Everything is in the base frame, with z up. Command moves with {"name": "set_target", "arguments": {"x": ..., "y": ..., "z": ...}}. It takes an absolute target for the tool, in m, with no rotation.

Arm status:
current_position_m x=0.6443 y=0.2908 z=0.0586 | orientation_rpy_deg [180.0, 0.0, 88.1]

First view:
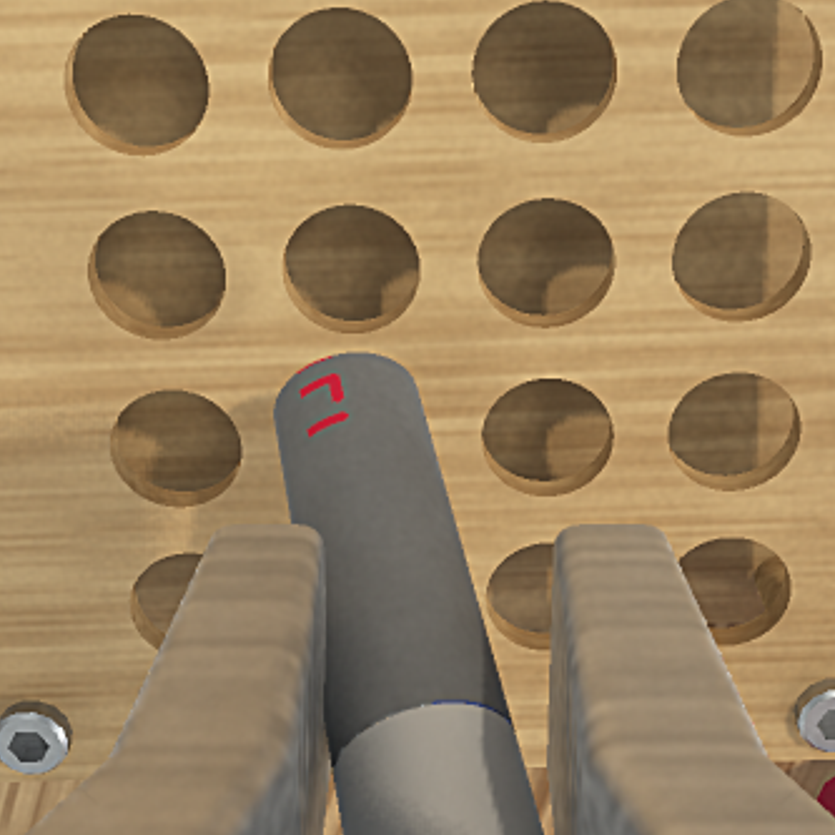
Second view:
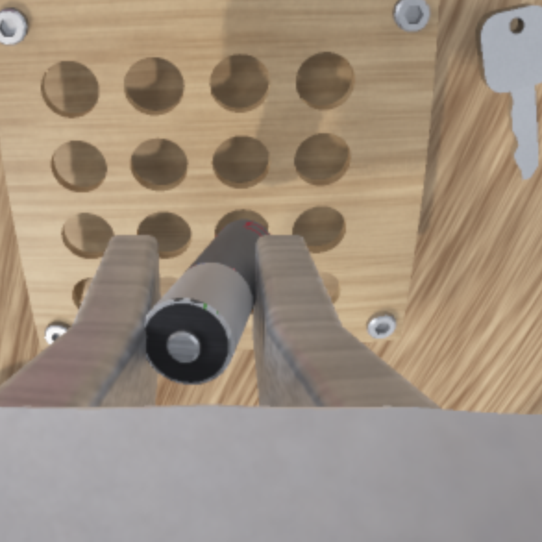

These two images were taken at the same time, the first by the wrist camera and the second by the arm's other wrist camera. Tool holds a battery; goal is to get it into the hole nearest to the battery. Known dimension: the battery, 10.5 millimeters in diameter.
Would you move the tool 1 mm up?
{"name": "set_target", "arguments": {"x": 0.6443, "y": 0.2908, "z": 0.0596}}

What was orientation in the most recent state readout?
[180.0, 0.0, 88.1]
